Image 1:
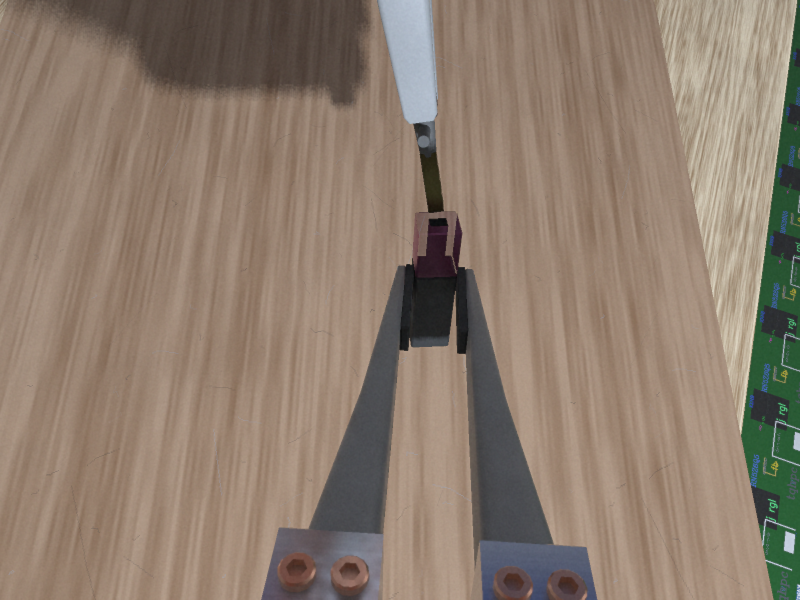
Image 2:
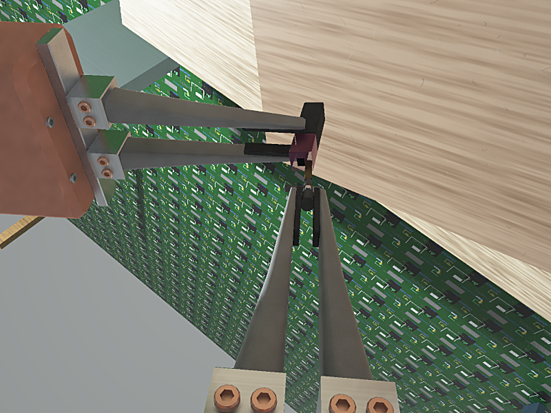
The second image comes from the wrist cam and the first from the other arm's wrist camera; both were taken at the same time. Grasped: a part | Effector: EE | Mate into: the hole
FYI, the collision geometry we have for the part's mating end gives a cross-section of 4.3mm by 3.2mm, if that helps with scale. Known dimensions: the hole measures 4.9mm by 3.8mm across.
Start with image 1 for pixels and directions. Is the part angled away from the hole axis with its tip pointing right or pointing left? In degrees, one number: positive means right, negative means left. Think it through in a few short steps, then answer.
Tip at (436, 209)
20 mm back along its center line: (426, 140)
If it were straight, that would be at (442, 144)
The difference has a component of 16.2 px left
At about 3.88 px/mm, that's 16.2 / 3.88 = 4.2 mm
Its tail end leans asin(4.2 / 20) = 12° that way, so its tip points right
So: +12

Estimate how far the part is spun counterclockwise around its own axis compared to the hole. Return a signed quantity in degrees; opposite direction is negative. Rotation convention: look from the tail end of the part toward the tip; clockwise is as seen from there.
-8

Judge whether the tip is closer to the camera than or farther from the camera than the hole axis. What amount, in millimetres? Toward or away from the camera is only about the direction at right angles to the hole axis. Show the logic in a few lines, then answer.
Image 1: tip at (436, 209), hole at (438, 222)
Image 2: tip at (308, 163), hole at (300, 162)
Let g be the gap along the axis, d the offset away from image 1's camera, and s the offset to the right in image 1
s ≈ -0.9 mm
In image 1 it looks 3.3 mm out along the axis: 0.82 g + 0.57 d = 3.3
In image 2 it looks 3.7 mm across the axis (right is positive): 0.99 d + 0.13 s = 3.7
Solving: g = 1.3 mm, d = 3.9 mm
So: Farther, 3.9 mm

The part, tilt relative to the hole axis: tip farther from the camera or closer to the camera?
Closer

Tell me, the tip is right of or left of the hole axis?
Left

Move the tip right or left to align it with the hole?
Right
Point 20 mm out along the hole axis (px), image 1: (444, 156)
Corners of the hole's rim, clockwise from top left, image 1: (428, 218), (446, 218), (448, 226), (430, 226)
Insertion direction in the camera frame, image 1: [-0.04, 0.74, 0.67]
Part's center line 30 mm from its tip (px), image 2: (307, 198)
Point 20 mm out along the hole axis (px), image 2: (293, 190)
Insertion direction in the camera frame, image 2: [0.21, -0.70, 0.68]
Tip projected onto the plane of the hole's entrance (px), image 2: (309, 162)
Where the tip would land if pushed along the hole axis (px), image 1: (435, 214)

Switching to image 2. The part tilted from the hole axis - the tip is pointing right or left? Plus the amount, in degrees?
Left, 6 degrees

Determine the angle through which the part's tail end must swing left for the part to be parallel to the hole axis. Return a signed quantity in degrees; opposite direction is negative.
+6
